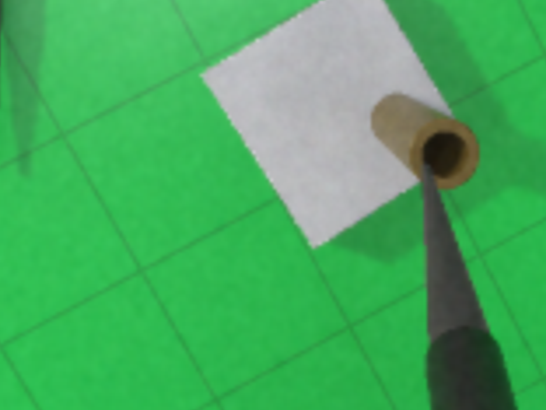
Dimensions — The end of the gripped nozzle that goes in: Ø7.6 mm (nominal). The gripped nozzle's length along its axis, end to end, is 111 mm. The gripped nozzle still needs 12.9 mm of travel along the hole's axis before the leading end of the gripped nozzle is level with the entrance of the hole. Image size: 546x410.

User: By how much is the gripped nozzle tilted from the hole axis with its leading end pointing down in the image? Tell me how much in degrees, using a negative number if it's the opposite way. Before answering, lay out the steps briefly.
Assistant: Leading end at (425, 167)
50 mm back along its center line: (458, 333)
If it were straight, that would be at (504, 237)
The difference has a component of 98.1 px down in the image
At about 8.6 px/mm, that's 98.1 / 8.6 = 11.4 mm
Its tail end leans asin(11.4 / 50) = 13° that way, so its leading end points up in the image
Answer: -13
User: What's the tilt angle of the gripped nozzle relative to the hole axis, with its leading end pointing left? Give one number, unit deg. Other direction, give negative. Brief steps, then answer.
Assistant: Leading end at (425, 167)
50 mm back along its center line: (458, 333)
If it were straight, that would be at (504, 237)
The difference has a component of 42.1 px left
At about 8.6 px/mm, that's 42.1 / 8.6 = 4.9 mm
Its tail end leans asin(4.9 / 50) = 6° that way, so its leading end points right
Answer: -6
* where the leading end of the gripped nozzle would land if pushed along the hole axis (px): (413, 156)
